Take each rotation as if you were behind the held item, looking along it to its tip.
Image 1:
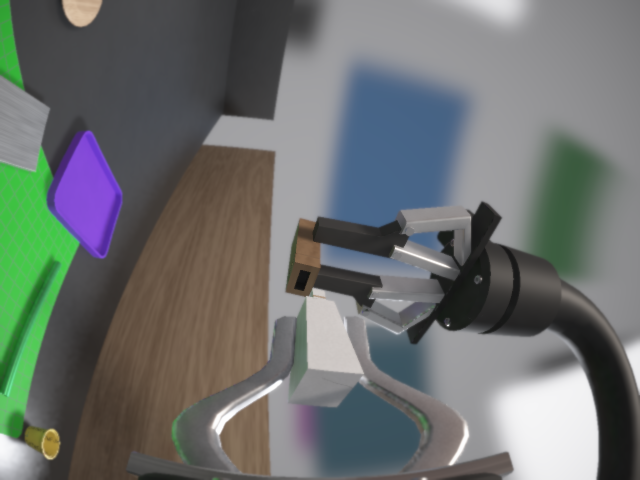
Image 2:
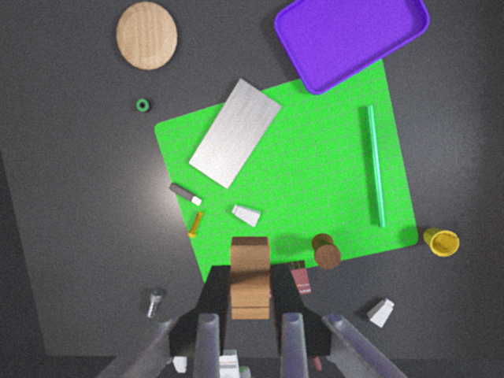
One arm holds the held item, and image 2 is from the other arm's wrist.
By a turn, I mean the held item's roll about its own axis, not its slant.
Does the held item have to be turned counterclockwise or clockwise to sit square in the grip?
counterclockwise
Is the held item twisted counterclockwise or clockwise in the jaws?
clockwise
